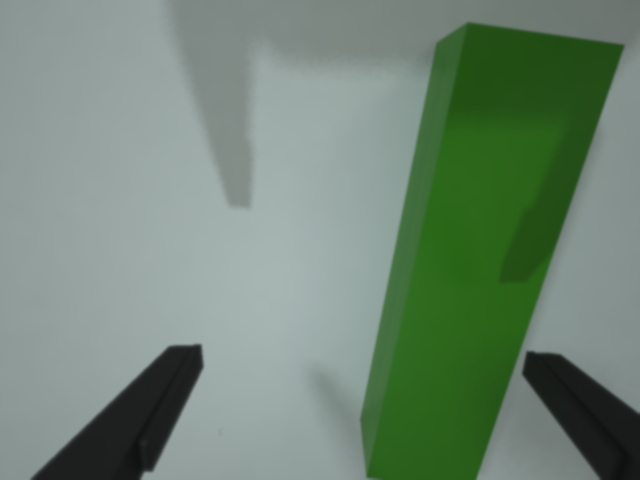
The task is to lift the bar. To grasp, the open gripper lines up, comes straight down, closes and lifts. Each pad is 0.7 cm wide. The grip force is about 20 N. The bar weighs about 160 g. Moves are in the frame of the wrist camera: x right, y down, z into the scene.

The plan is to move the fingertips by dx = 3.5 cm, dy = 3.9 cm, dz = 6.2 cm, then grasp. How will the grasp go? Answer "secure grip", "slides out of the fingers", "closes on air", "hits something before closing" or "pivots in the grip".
secure grip

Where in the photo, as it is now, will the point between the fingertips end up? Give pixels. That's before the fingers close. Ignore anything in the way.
(429, 405)
